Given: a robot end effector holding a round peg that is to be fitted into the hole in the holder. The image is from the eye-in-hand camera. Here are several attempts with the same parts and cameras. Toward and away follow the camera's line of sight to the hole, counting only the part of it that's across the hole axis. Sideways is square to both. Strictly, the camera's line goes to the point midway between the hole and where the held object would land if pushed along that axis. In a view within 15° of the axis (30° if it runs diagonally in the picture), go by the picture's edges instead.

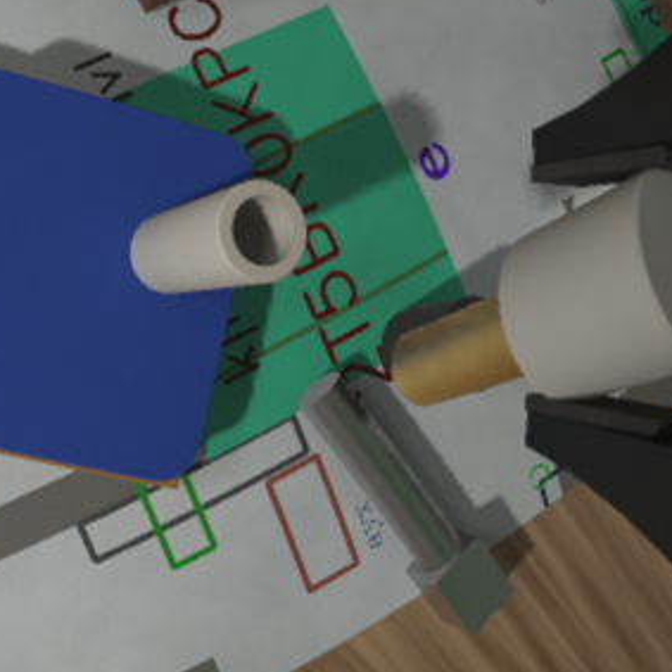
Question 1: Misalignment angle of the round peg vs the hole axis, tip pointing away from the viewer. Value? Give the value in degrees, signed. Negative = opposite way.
-2.9
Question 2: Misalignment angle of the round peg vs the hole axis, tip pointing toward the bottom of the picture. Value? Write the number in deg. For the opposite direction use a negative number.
14.0

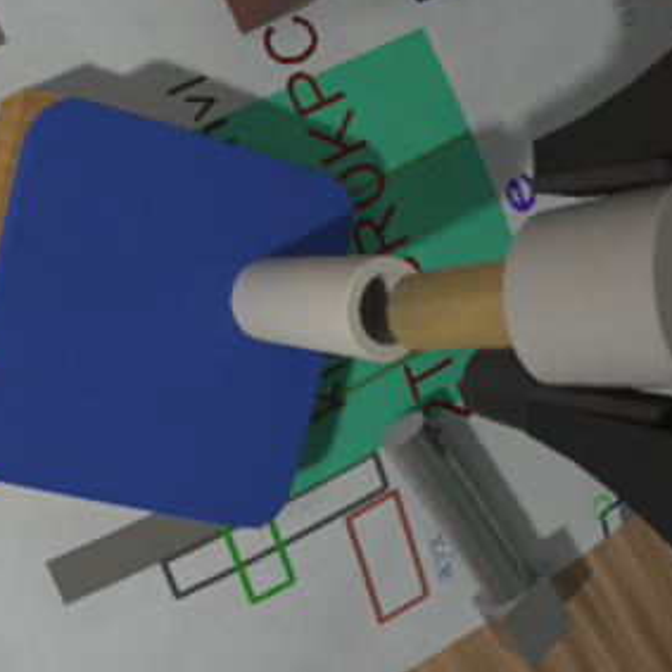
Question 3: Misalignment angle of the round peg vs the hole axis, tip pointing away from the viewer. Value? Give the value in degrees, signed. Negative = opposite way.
-3.7
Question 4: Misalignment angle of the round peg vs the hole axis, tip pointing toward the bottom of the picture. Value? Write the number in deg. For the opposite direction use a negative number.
5.9

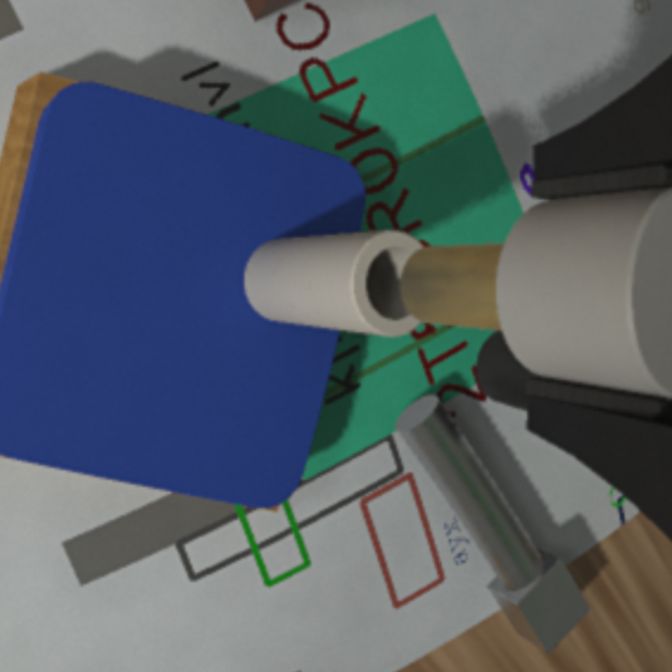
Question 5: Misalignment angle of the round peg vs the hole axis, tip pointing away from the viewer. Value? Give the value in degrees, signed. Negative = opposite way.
0.0
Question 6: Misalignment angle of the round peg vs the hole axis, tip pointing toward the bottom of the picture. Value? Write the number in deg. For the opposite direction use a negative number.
0.0

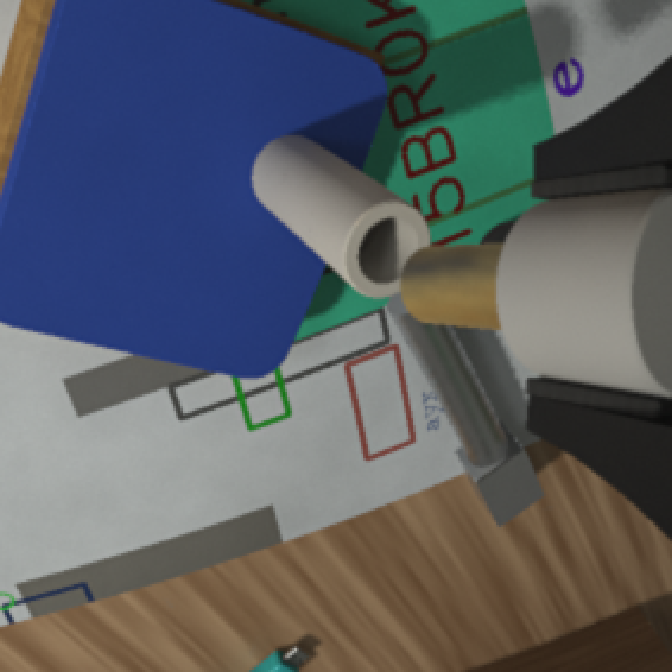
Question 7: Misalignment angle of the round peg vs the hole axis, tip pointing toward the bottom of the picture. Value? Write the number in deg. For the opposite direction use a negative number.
19.8
